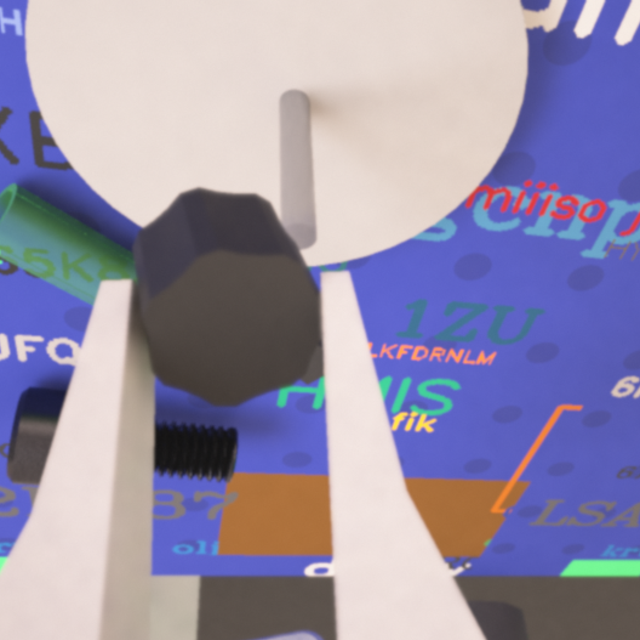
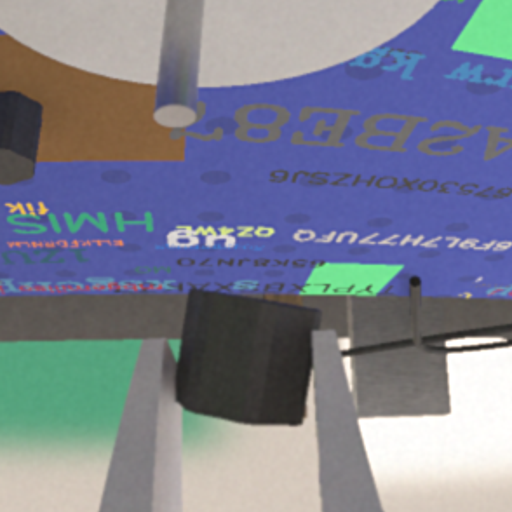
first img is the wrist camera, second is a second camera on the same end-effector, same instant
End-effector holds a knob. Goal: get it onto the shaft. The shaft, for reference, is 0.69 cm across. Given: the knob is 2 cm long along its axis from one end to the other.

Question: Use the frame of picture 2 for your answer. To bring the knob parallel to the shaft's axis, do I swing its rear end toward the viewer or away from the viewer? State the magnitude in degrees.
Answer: toward, 17.7 deg

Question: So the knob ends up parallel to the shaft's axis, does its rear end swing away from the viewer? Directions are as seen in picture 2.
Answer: no
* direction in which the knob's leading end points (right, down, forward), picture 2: [0.18, -0.98, -0.10]
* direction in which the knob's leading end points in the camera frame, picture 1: [-0.32, -0.52, 0.79]
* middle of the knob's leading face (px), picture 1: (216,260)

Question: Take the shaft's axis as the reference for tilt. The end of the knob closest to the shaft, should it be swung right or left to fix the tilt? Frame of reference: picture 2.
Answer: It should be swung left.

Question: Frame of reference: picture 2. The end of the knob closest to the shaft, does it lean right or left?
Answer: It leans right.
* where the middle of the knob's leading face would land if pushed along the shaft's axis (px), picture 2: (256,167)

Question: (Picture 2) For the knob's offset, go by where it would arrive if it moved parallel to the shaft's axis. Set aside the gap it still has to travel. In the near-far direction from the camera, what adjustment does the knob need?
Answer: Move it nearer the camera.

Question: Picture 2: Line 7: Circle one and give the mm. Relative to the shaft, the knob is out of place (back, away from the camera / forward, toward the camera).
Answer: Back, away from the camera, 18.1 mm
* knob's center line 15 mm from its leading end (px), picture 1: (232,312)
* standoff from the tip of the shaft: 25.9 mm
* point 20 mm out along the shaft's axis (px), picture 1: (301,315)
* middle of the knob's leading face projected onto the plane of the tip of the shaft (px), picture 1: (222,153)
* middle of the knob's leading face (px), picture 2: (257,298)
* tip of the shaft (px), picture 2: (174,116)
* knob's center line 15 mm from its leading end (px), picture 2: (243,382)
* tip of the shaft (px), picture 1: (298,236)
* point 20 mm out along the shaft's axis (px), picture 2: (168,229)
